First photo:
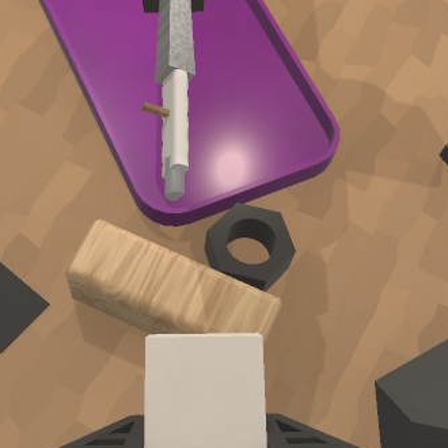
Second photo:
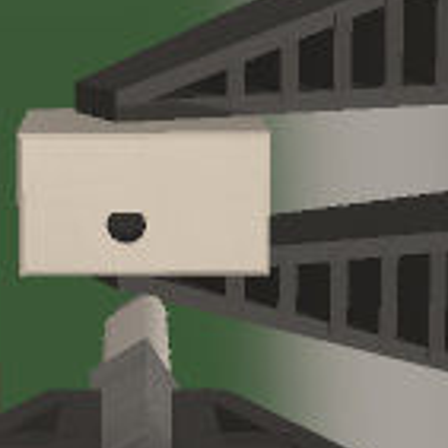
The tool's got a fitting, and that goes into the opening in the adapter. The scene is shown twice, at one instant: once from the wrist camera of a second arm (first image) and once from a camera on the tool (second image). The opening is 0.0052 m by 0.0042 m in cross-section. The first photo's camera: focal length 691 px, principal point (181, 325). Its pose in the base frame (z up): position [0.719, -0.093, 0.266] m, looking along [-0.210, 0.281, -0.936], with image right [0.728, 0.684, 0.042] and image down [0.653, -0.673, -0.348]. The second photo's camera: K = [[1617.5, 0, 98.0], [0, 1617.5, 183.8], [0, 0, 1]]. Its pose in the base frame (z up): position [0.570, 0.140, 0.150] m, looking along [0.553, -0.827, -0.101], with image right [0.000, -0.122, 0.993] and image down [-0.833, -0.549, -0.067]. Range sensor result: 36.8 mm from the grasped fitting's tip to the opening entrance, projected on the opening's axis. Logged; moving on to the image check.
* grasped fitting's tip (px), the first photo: (175, 196)
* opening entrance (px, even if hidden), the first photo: (190, 359)
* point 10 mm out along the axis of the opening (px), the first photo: (189, 313)
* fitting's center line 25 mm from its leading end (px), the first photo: (175, 98)
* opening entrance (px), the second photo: (126, 224)
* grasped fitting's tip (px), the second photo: (135, 308)
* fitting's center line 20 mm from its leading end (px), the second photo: (135, 353)
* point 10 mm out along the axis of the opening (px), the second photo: (126, 239)
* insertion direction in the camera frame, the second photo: [0.02, -0.17, 0.98]
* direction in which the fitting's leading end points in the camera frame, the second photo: [0.02, -0.17, 0.98]
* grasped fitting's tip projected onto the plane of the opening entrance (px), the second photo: (134, 245)
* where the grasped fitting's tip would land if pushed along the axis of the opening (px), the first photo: (175, 358)

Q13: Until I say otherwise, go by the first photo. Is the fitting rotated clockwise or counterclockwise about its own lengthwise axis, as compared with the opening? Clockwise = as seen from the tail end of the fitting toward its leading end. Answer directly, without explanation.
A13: counterclockwise

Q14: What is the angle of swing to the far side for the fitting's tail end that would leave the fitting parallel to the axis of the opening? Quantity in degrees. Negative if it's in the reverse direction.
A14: 0

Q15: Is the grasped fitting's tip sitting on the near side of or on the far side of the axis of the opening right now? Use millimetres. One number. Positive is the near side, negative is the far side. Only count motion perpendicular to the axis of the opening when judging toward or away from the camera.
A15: 1.0

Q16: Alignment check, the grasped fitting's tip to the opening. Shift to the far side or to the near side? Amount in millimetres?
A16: 1.0 mm to the far side
